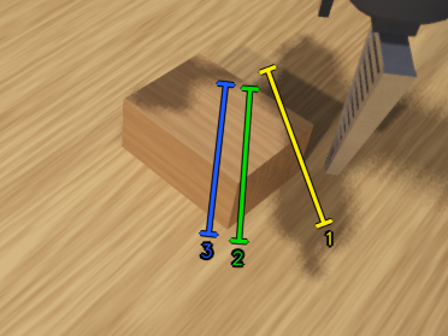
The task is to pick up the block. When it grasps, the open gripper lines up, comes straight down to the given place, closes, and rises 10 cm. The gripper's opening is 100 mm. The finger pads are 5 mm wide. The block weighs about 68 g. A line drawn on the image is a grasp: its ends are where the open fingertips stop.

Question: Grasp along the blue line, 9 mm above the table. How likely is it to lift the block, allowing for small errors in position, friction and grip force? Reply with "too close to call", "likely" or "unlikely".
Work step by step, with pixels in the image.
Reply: Open fingertips: [208, 234] and [225, 84]
Way in: clear.
The fingers overlap it by 23 mm from their tips.
Width at the pads: 67 mm
Once gripped, the pads press on it about 30° from head-on.
Weight: about 68 g
Center of mass: [212, 136], 5 mm horizontally from the middle of where it's gripped
The pads can hold that.
Answer: likely
